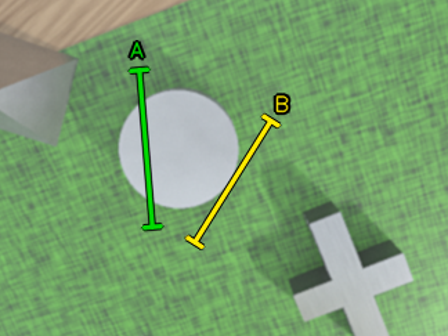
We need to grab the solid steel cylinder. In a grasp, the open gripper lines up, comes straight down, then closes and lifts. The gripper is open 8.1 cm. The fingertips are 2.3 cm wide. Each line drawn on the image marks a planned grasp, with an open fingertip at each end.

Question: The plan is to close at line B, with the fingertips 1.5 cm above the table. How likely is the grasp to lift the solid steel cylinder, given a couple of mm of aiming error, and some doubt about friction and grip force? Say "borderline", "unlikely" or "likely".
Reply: unlikely
